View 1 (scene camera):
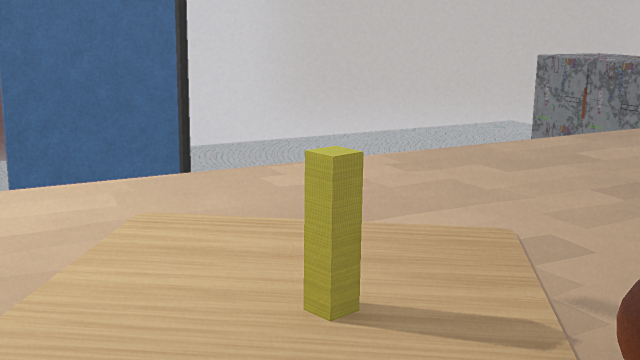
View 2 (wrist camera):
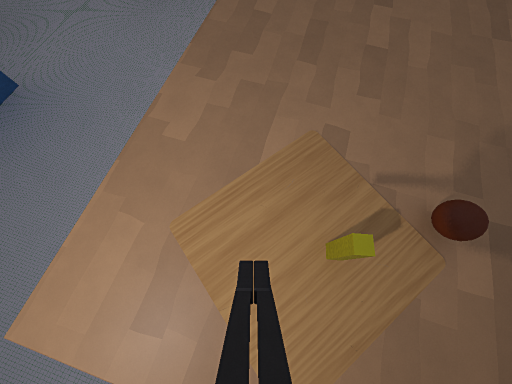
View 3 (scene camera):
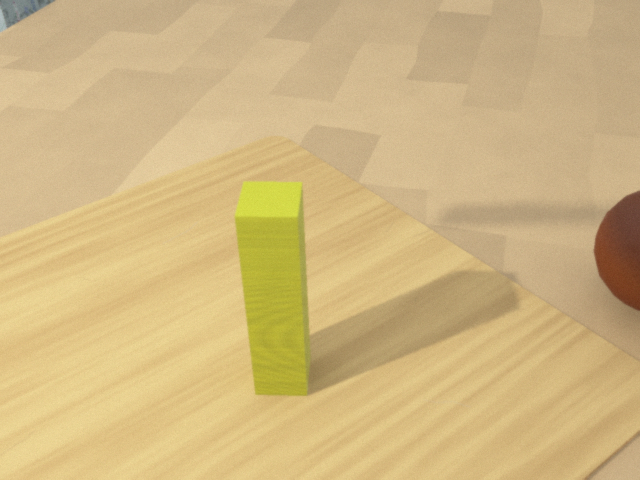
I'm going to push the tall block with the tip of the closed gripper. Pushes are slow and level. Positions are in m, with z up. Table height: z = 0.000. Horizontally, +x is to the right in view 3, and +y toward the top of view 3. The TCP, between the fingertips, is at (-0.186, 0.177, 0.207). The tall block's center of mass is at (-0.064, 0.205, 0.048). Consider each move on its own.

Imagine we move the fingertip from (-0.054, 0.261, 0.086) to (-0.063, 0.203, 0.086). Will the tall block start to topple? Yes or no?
Yes

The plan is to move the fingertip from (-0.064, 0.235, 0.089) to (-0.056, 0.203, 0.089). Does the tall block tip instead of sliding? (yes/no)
yes
